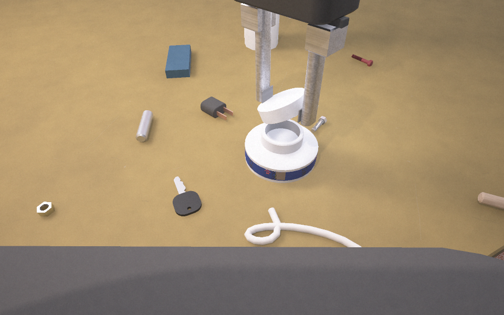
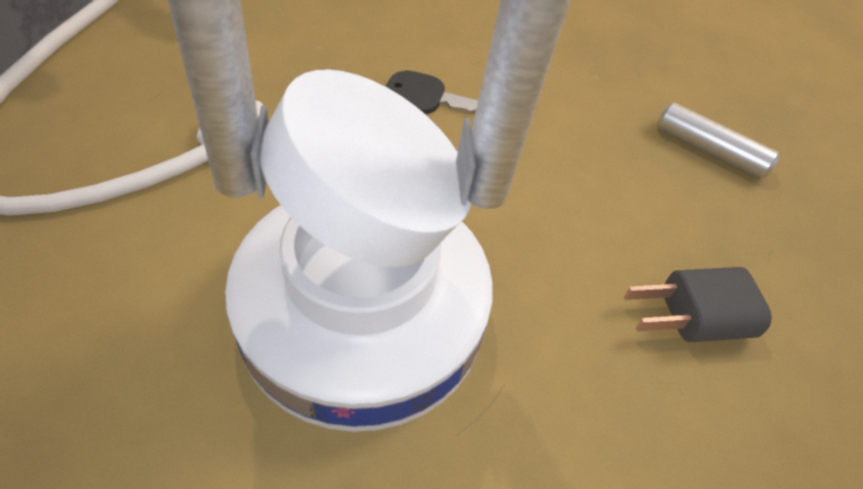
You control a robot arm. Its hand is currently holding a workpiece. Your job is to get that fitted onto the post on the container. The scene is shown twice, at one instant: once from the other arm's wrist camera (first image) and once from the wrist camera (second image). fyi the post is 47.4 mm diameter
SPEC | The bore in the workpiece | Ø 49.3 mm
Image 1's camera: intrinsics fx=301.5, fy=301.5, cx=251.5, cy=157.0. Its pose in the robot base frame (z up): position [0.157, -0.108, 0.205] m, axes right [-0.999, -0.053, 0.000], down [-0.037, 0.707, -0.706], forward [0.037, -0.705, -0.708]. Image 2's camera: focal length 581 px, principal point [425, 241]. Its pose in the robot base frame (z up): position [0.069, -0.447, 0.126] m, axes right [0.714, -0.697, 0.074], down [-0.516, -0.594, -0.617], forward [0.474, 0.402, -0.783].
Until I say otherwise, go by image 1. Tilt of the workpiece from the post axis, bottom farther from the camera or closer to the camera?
Closer
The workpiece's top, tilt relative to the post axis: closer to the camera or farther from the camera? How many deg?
Farther, 15 degrees
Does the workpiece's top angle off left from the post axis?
Yes
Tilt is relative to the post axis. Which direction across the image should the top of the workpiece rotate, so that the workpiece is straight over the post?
Right
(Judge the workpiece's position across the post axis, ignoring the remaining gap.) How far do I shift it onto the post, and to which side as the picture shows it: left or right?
1.4 mm to the left
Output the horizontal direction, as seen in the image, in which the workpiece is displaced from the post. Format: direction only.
right
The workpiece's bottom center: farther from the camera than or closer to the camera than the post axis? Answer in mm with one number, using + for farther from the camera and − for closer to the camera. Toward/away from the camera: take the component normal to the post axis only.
0.6
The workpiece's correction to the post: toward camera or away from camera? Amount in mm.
Toward camera, 0.6 mm.
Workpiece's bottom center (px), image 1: [285, 111]
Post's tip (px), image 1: [282, 130]
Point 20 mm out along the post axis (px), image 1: [283, 116]
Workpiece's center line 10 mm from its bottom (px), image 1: [282, 102]
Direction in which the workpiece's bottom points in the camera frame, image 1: [0.39, 0.82, 0.41]
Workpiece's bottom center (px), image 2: [357, 183]
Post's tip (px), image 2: [361, 241]
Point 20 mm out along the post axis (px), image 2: [360, 194]
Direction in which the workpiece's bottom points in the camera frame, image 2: [-0.54, 0.59, 0.60]
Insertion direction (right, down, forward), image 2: [-0.07, 0.62, 0.78]
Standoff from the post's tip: 25.7 mm
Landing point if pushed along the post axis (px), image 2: [358, 244]
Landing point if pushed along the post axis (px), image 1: [283, 130]
